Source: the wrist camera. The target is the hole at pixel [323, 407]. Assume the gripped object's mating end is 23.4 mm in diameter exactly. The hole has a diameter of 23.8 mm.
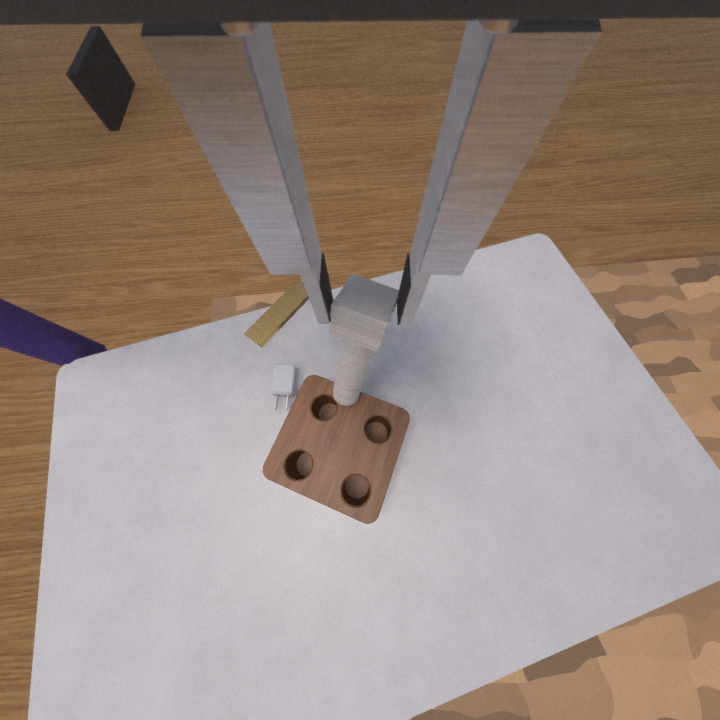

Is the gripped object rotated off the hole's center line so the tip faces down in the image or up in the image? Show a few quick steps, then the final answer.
Tip at [345, 394]
50 mm back along its center line: [353, 362]
If it were straight, that would be at [341, 379]
The difference has a component of 18.6 px up in the image
At about 1.29 px/mm, that's 18.6 / 1.29 = 14.4 mm
Its rear end leans asin(14.4 / 50) = 17° that way, so its tip points down in the image
=> Down
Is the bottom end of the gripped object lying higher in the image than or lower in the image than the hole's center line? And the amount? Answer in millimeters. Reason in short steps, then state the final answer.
Tip at [345, 394], hole at [323, 407]
Gap along the axis ≈ 13.0 mm
Pushed straight in, it lands at [346, 397]
Its miss has a component of 9.4 px up in the image
Scale that way ≈ 1.05 px/mm
Offset = 9.4 / 1.05 = 9.0 mm
=> Higher, 9.0 mm
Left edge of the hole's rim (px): [311, 407]
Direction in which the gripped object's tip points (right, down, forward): [-0.16, 0.60, 0.79]
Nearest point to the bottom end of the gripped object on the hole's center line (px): [321, 404]
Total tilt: 20°
